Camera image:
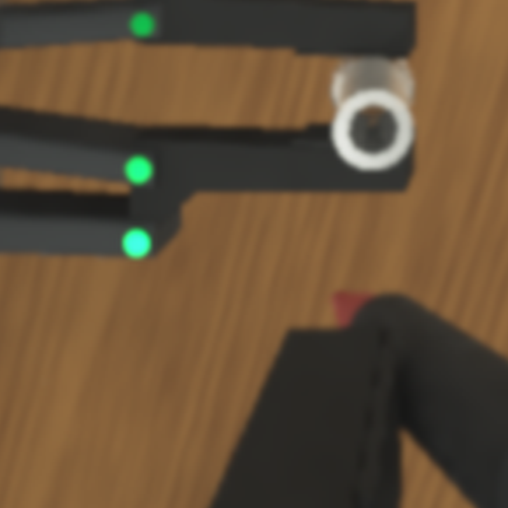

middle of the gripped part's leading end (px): (337, 298)
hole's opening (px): (373, 129)
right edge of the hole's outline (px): (399, 129)
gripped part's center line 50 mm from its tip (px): (434, 379)
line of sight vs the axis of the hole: 15.0°
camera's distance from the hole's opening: 23.0 cm
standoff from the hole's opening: 68.3 mm
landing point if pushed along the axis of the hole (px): (346, 147)
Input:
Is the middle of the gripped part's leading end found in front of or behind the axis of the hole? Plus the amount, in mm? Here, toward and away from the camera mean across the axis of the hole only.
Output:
behind, 3.2 mm
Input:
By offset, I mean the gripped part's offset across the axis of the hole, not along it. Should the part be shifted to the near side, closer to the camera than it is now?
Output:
Yes
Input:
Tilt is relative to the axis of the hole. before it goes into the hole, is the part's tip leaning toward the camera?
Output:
no
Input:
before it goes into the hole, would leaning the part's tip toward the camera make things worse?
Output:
no
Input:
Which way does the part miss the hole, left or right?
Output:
left
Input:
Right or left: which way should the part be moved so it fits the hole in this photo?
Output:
right
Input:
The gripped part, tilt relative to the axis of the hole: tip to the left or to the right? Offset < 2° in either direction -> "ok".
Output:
left
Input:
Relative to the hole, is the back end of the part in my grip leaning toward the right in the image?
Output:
Yes
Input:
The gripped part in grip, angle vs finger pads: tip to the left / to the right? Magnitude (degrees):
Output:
left, 16.8°
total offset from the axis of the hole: 5.9 mm
